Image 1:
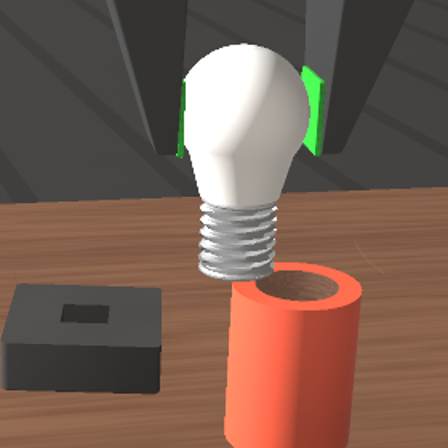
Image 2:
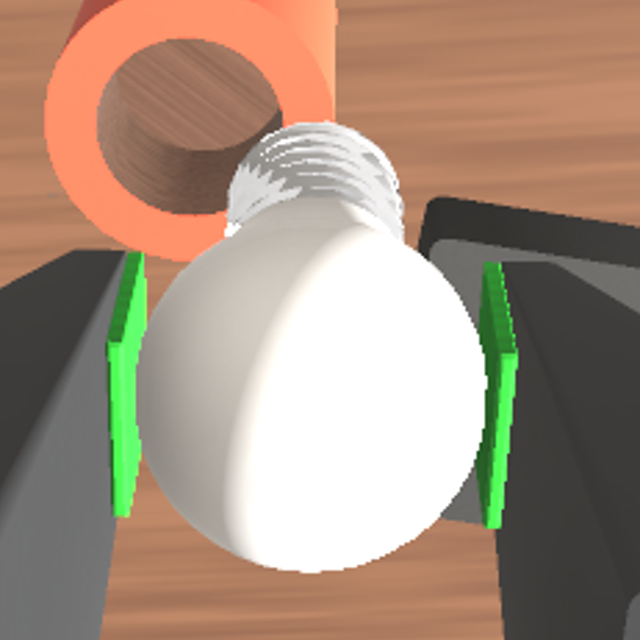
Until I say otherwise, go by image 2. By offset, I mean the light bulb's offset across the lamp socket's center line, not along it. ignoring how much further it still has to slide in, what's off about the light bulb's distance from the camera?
it's too far
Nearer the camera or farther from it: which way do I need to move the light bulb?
Nearer the camera.
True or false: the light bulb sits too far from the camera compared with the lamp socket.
True
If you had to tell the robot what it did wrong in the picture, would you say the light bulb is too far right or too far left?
I'd say it's too far right.
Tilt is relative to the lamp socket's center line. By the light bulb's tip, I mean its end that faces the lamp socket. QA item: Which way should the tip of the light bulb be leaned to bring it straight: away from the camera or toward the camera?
The tip should be leaned 2° away from the camera.
